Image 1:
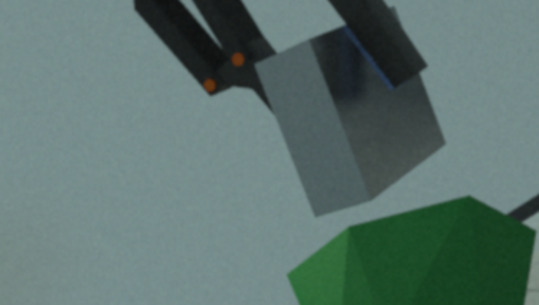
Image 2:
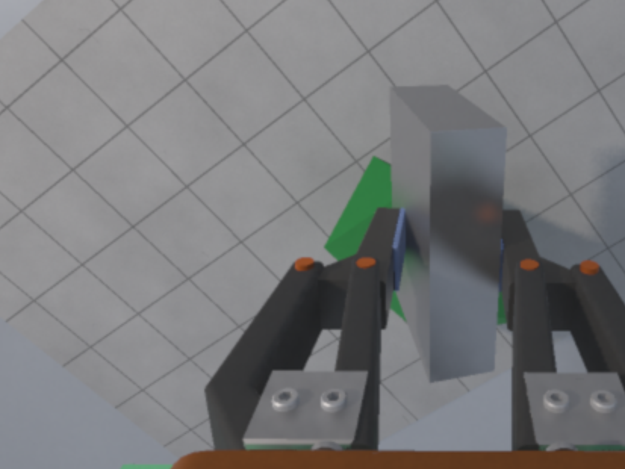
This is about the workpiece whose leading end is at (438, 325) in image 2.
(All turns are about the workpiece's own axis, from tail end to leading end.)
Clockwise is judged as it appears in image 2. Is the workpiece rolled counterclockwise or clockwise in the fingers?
Counterclockwise

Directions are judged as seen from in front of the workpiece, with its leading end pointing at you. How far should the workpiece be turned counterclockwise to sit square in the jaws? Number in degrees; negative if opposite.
16

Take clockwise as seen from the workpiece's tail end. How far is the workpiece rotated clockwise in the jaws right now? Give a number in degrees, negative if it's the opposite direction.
-16

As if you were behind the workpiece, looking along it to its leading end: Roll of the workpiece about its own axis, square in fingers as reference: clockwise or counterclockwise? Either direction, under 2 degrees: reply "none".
Counterclockwise

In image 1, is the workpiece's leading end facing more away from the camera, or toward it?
Toward
